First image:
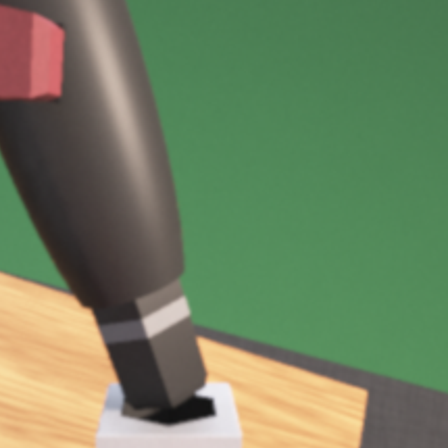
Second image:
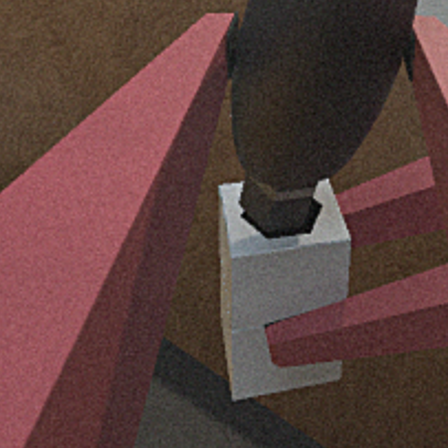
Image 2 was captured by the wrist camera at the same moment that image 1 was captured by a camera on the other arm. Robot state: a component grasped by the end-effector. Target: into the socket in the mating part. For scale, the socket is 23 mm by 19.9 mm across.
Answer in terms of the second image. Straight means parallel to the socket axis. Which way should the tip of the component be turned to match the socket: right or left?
Right
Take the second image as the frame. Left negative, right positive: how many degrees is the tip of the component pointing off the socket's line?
-9°
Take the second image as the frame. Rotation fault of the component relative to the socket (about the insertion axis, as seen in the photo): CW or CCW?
CCW
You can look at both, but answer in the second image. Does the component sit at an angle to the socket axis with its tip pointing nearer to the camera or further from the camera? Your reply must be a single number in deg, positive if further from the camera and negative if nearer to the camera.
+16
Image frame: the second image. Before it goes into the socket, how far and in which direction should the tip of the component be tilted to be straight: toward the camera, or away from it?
16° toward the camera
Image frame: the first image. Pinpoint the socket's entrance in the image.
(168, 406)
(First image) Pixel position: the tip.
(168, 390)
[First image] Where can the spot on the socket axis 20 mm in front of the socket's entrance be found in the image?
(168, 312)
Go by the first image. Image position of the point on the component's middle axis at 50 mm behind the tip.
(83, 142)
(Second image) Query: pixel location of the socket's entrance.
(282, 210)
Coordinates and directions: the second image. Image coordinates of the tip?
(274, 203)
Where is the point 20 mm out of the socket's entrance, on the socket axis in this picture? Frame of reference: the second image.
(283, 150)
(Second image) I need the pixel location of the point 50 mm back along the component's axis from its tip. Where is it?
(311, 79)
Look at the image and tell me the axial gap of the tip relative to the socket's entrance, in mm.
3 mm
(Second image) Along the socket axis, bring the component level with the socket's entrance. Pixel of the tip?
(274, 212)
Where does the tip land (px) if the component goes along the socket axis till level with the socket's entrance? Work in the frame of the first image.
(168, 402)
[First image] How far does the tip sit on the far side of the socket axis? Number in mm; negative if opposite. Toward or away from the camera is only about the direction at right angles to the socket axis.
+2
